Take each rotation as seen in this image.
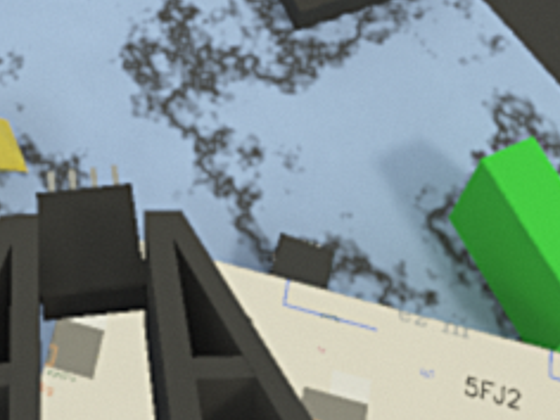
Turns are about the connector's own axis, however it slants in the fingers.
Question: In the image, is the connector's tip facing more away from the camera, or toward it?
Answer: away
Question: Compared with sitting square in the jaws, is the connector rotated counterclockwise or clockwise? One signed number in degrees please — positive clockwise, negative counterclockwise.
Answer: -4
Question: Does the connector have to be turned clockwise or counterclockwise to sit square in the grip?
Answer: clockwise
